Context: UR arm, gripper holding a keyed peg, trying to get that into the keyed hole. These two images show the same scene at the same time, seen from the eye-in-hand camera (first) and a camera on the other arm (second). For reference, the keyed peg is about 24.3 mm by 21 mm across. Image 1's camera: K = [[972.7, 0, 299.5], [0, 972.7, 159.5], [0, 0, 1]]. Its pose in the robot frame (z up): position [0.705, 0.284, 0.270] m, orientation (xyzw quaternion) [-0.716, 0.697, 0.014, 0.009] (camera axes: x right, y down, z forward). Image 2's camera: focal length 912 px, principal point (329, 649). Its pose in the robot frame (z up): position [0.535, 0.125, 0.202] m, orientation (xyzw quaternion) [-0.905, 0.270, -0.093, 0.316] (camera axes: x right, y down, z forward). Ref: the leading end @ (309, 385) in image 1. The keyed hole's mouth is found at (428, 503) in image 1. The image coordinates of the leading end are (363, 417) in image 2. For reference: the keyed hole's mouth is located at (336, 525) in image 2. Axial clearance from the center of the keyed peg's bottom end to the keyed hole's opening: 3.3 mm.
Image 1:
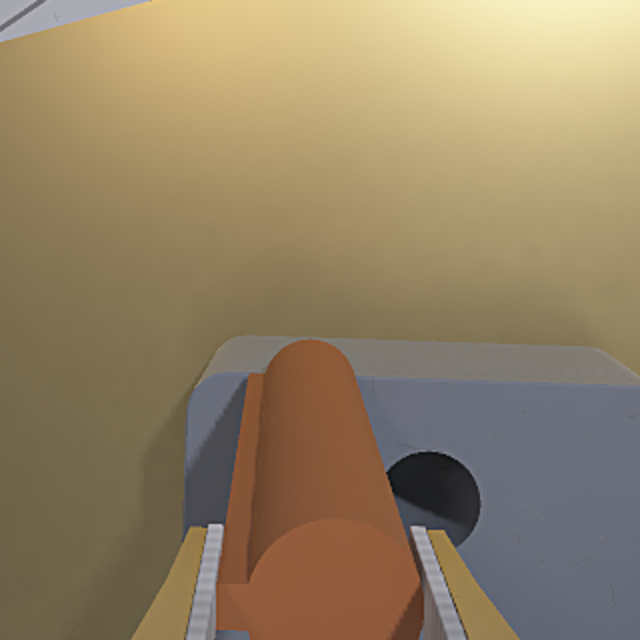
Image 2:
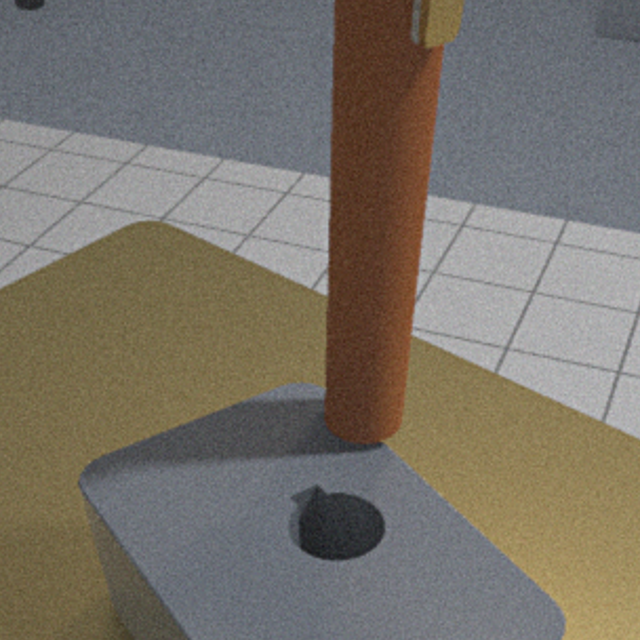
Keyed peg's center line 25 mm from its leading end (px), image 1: (313, 415)
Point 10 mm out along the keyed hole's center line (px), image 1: (433, 519)
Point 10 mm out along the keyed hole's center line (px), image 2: (336, 494)
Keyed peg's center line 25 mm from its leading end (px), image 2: (368, 336)
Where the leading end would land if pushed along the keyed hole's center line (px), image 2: (362, 427)
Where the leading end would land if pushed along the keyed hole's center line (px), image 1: (310, 381)
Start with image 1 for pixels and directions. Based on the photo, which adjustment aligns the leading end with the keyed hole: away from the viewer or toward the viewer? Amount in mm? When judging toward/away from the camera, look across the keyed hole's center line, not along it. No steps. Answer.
Away, 31 mm
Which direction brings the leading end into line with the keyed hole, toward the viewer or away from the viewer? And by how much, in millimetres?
Away, 31 mm
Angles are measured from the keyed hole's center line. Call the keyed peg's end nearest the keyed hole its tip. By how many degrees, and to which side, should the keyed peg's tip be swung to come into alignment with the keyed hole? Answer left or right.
3 degrees, right
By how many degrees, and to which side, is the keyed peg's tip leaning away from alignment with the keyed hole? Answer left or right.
3 degrees, left
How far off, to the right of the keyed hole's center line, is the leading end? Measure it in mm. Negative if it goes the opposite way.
-23
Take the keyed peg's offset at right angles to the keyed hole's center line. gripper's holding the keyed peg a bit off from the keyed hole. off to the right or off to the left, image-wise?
to the left
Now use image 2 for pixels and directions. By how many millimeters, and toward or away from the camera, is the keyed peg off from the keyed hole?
38 mm away from the camera.
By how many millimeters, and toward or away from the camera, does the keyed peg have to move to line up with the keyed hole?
38 mm toward the camera.
